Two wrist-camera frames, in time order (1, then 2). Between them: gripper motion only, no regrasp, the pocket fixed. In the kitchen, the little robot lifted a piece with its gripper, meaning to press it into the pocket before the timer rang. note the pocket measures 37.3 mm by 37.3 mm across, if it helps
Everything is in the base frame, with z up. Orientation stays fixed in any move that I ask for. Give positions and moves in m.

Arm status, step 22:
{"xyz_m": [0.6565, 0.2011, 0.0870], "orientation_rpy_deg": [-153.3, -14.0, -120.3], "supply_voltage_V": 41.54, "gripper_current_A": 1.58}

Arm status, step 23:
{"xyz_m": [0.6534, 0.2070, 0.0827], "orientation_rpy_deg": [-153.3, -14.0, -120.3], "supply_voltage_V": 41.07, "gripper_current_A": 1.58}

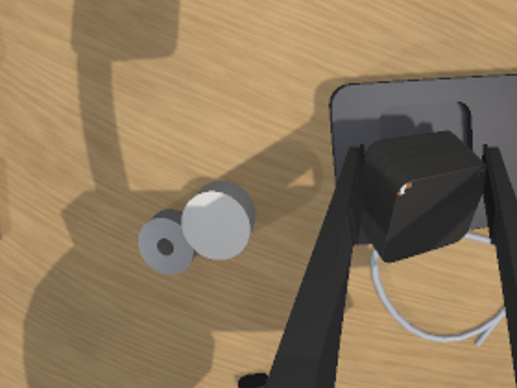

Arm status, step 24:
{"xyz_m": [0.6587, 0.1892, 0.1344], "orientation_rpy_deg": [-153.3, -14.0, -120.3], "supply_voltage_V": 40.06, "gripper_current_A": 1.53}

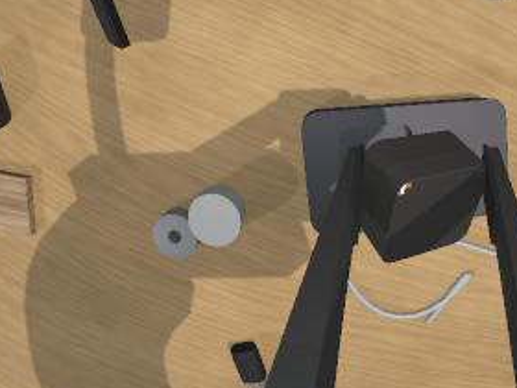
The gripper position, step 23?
[0.6534, 0.2070, 0.0827]

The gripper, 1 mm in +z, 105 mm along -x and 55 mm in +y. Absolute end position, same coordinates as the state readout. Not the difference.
[0.5537, 0.2442, 0.1354]
